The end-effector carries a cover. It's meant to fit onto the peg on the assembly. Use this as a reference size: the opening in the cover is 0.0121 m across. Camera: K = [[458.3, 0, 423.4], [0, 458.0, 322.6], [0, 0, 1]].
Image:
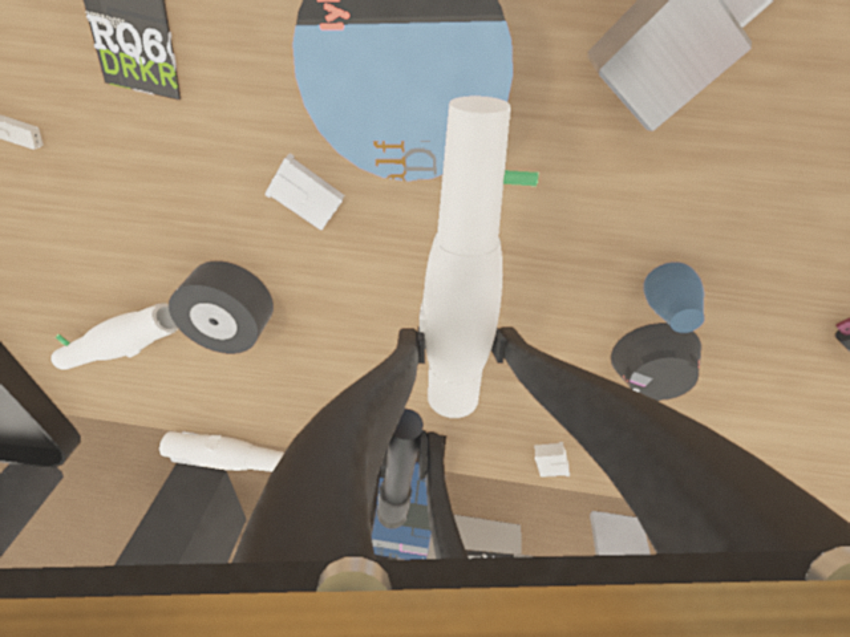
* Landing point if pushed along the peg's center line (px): [451, 403]
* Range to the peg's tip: 15.2 cm
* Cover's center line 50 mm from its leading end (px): [464, 272]
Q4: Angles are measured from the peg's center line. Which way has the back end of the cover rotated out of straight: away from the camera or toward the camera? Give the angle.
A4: Away from the camera, 10°
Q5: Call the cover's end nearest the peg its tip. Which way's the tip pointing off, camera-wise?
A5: Toward the camera.
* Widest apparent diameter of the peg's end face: 35 px
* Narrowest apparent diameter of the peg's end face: 31 px
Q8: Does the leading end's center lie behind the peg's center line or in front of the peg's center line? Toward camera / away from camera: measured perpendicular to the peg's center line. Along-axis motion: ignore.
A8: Behind
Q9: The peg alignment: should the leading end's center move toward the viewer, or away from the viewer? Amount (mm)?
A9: Toward, 11.2 mm
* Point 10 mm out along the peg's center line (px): [408, 408]
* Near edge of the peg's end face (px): [402, 439]
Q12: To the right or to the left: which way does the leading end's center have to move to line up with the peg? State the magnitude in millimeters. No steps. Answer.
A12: Left, 12.9 mm
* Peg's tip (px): [406, 423]
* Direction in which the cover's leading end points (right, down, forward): [-0.02, 0.76, 0.64]
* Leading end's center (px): [452, 398]
